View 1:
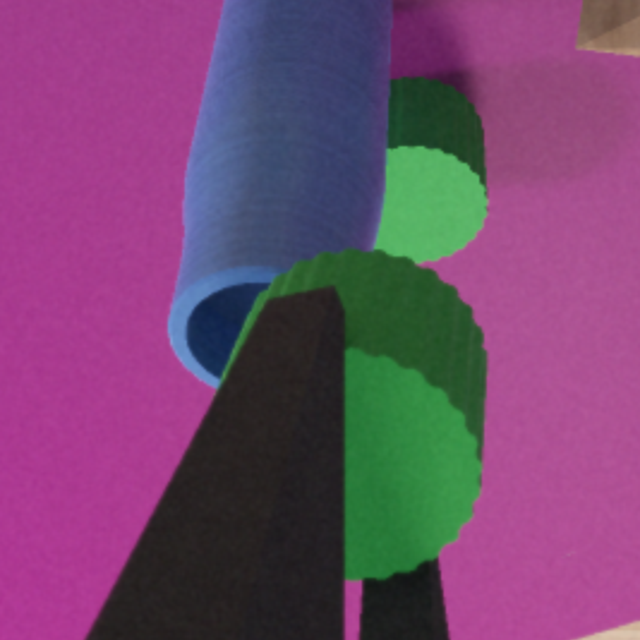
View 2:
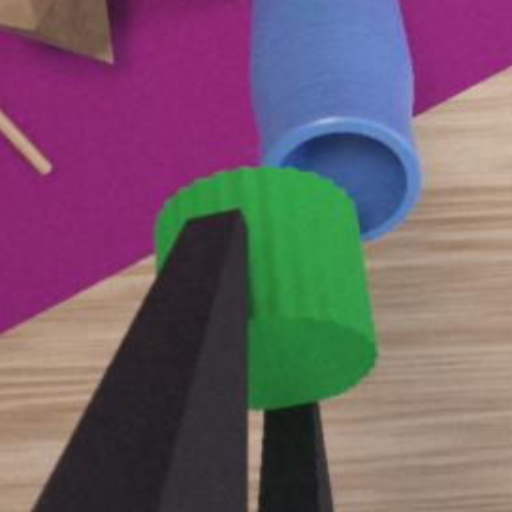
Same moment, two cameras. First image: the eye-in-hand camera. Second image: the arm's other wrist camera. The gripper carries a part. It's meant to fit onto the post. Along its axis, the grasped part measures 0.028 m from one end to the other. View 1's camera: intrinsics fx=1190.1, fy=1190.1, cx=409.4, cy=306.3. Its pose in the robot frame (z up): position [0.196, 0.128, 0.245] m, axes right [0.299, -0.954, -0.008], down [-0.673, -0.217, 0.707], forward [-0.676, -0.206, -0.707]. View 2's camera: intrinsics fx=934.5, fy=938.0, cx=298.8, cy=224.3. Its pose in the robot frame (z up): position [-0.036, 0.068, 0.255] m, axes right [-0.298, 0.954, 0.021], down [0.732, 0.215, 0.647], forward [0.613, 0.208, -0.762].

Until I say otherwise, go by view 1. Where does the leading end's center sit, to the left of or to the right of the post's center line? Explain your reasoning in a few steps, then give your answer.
Leading end at (364, 359), post at (266, 340)
Gap along the axis ≈ 6.9 mm
Pushed straight on, it lands at (366, 326)
Its miss has a component of 97.9 px to the right
Scale that way ≈ 6.55 px/mm
Offset = 97.9 / 6.55 = 14.9 mm
Answer: right
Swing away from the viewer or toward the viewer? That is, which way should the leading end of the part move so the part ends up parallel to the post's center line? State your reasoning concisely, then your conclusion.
Leading end at (364, 359)
20 mm back along its center line: (346, 435)
If it were straight, that would be at (359, 468)
The difference has a component of 25.6 px toward the viewer
At about 4.62 px/mm, that's 25.6 / 4.62 = 5.5 mm
Its tail end leans asin(5.5 / 20) = 16° that way, so its leading end points away from the viewer
Answer: toward
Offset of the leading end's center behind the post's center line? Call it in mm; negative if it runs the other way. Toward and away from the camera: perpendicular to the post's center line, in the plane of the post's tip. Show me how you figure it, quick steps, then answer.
View 1: leading end at (364, 359), post at (266, 340)
View 2: leading end at (256, 226), post at (340, 187)
Let g be the gap along the axis, d the offset away from view 1's camera, and s the offset to the right in view 1
s ≈ 14.9 mm
In view 1 it looks 1.0 mm out along the axis: 0.73 g + 0.68 d - 0.04 s = 1.0
In view 2 it looks 5.7 mm out along the axis: 0.62 g - 0.77 d - 0.17 s = 5.7
Solving: g = 6.9 mm, d = -5.1 mm
Answer: -5.1
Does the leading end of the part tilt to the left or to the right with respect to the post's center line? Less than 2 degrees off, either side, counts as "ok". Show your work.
Leading end at (364, 359)
20 mm back along its center line: (346, 435)
If it were straight, that would be at (359, 468)
The difference has a component of 16.2 px to the left
At about 7.43 px/mm, that's 16.2 / 7.43 = 2.2 mm
Its tail end leans asin(2.2 / 20) = 6° that way, so its leading end points to the right
Answer: right
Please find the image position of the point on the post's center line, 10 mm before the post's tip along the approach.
(260, 389)
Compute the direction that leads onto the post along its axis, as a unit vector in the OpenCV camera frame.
[0.01, -0.71, 0.71]
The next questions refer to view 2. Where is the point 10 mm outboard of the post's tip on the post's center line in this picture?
(343, 222)
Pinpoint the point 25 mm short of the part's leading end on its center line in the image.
(267, 352)
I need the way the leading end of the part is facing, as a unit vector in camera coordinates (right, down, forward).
[-0.10, -0.84, 0.54]
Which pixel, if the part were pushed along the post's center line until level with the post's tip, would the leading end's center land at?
(257, 202)
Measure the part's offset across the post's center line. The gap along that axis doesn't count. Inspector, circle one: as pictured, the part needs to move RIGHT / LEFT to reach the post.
Right
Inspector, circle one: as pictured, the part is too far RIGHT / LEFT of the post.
Left
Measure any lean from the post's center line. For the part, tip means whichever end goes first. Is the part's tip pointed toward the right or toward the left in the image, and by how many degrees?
Toward the left, 4°
